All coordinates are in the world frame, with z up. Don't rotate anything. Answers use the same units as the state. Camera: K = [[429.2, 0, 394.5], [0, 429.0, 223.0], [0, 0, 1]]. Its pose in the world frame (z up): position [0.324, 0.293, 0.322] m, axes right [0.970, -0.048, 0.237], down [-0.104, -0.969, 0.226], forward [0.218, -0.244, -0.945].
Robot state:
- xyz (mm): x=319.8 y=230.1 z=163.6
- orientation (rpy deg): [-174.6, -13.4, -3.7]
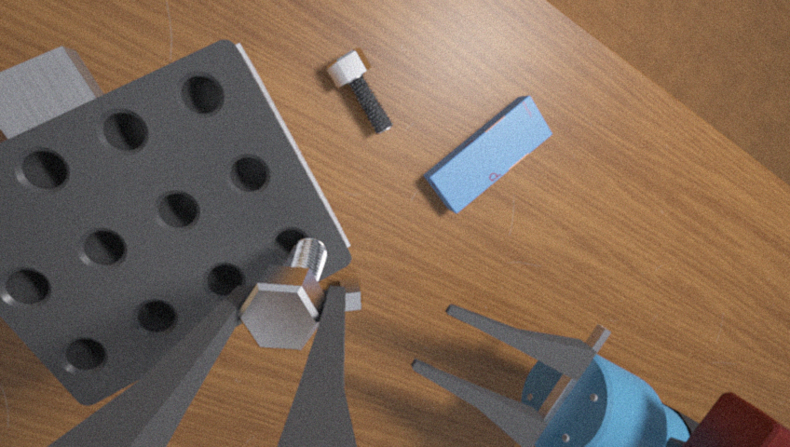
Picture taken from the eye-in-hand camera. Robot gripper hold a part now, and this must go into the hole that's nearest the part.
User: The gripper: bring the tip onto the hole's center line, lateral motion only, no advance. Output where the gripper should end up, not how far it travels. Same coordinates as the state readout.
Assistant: x=310.9 y=228.3 z=163.6
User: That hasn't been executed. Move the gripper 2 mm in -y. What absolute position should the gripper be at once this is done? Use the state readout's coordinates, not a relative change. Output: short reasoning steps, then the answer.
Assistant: Now at x=319.8 y=230.1 z=163.6
Move by x=0.0 y=-2.0 z=0.0
x: 319.8 + 0.0 = 319.8
y: 230.1 - 2.0 = 228.1
z: 163.6 + 0.0 = 163.6
=> x=319.8 y=228.1 z=163.6
